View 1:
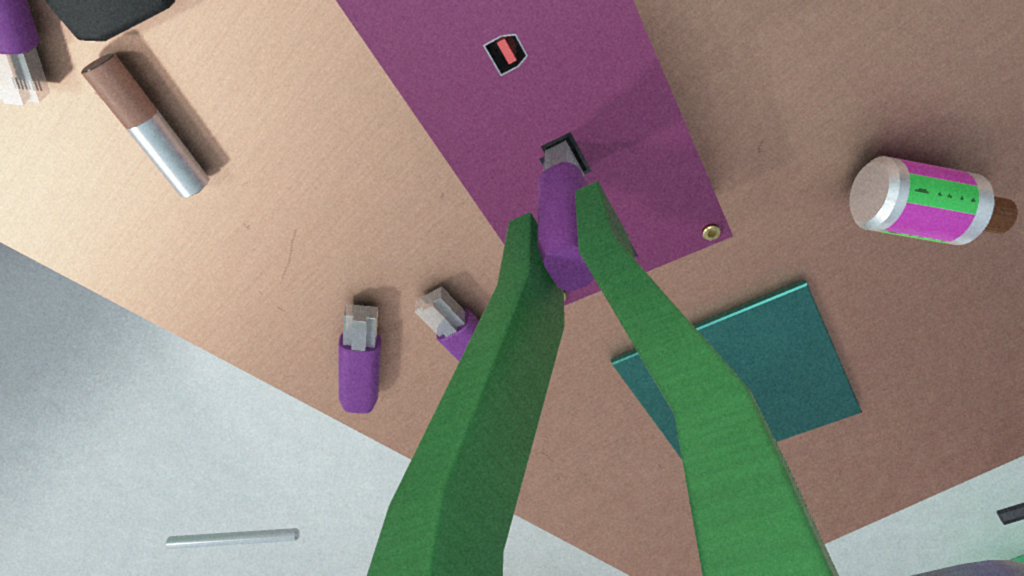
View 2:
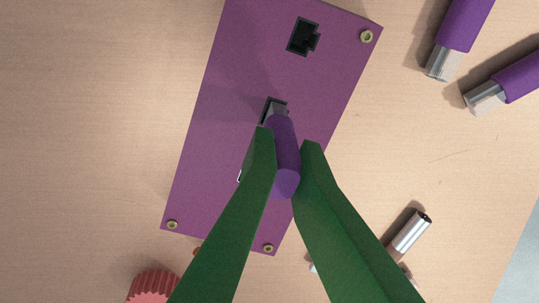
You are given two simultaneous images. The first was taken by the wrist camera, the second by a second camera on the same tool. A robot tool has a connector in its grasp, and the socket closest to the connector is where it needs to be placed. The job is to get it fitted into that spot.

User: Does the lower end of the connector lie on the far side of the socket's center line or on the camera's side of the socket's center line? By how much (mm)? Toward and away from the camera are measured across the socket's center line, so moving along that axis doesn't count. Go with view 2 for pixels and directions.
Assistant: Far side, 0.1 mm
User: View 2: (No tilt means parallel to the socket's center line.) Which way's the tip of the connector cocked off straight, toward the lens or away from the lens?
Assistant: Toward
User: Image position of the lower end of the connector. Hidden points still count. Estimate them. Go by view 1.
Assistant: (564,161)
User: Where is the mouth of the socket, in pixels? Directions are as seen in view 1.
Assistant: (566,158)
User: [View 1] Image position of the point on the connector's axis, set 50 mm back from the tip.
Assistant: (569,264)
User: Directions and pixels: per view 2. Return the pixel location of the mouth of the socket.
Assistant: (272,113)
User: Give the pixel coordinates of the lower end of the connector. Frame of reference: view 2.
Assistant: (274,114)
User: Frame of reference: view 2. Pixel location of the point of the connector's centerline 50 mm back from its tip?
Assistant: (283,181)
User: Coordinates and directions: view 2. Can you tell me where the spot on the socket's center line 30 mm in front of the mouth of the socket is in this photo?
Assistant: (276,143)
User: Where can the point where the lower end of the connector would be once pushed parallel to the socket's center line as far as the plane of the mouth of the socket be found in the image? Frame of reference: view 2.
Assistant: (274,113)
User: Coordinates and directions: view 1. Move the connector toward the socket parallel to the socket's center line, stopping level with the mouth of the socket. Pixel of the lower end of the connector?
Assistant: (564,160)
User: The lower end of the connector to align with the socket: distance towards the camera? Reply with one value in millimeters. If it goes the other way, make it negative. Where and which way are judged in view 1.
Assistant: 0.5
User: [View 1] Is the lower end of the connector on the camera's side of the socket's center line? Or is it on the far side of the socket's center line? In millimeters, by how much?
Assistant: Far side, 0.5 mm
